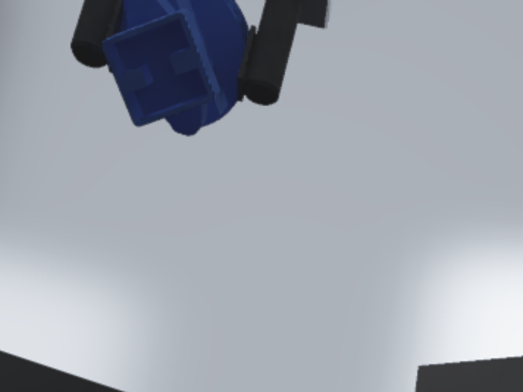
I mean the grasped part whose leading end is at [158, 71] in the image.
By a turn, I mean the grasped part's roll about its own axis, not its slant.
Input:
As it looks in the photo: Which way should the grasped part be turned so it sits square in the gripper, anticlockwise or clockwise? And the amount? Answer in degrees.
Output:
Clockwise, 31.2°
